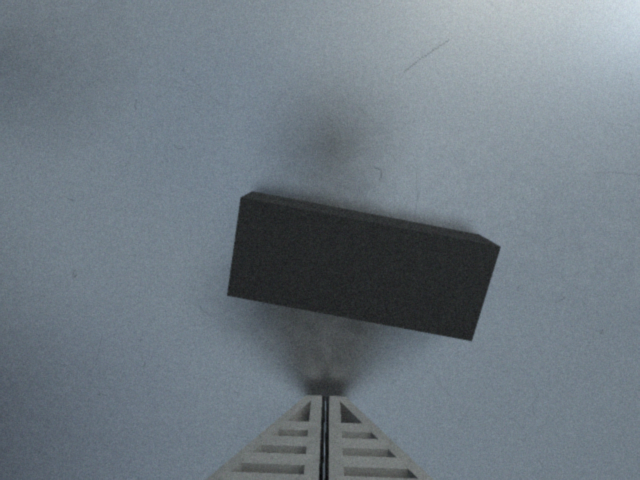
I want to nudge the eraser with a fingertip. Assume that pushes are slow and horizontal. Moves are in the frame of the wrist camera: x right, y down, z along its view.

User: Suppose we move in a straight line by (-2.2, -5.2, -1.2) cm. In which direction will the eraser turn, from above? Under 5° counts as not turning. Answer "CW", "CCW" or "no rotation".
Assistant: CW
